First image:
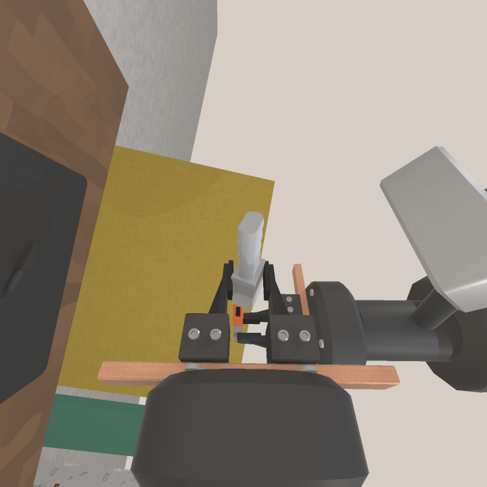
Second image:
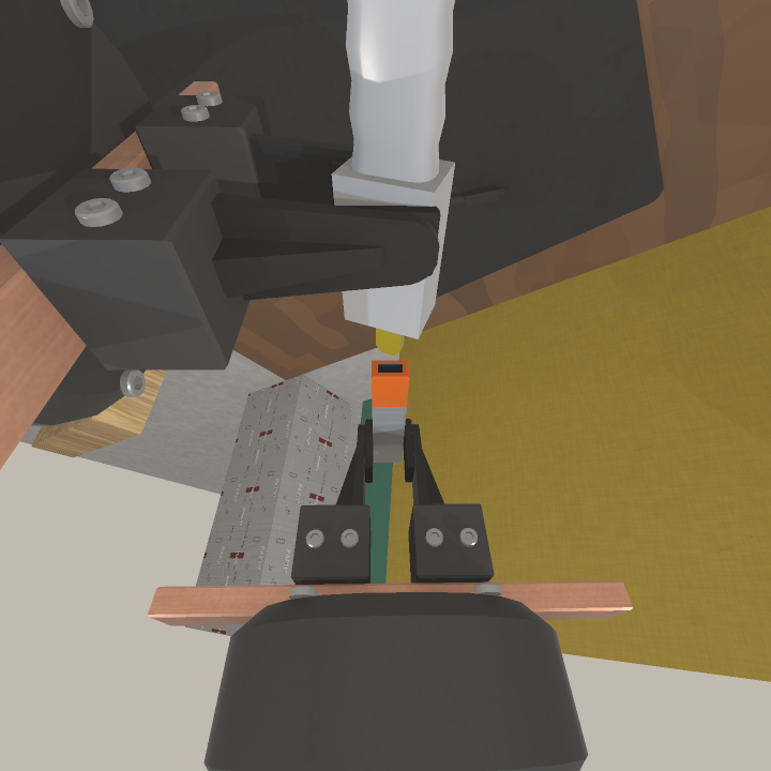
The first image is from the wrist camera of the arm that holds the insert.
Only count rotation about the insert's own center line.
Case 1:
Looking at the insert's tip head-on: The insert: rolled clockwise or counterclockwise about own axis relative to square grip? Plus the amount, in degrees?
counterclockwise, 22 deg
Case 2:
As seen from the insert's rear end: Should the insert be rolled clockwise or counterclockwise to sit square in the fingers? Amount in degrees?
counterclockwise, 22 deg
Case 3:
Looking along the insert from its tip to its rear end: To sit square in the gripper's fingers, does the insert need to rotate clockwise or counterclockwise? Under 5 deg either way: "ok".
clockwise
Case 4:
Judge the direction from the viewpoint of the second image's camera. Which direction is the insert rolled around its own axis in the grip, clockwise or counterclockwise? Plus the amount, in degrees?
clockwise, 22 deg
